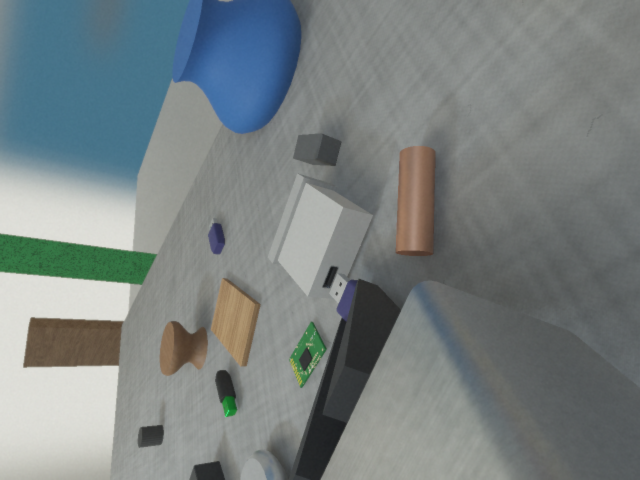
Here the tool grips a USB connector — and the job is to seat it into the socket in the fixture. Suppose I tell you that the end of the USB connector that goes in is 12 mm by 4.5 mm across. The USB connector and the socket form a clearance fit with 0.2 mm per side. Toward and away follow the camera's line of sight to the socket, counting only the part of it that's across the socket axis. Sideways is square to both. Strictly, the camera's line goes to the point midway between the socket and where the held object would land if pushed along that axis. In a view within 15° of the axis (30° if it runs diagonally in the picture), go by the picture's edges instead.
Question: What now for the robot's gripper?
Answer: It's lined up and straight, so guide it straight in.

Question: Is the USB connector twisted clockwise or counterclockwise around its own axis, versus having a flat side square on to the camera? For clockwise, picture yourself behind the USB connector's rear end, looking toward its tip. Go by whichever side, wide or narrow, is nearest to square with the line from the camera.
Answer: counterclockwise
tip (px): (336, 283)
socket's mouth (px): (330, 277)
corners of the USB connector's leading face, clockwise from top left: (337, 272), (344, 273), (335, 294), (328, 293)
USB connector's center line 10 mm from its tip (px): (346, 293)
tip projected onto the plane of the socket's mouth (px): (330, 277)
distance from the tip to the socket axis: 0.1 mm
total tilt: 0 deg
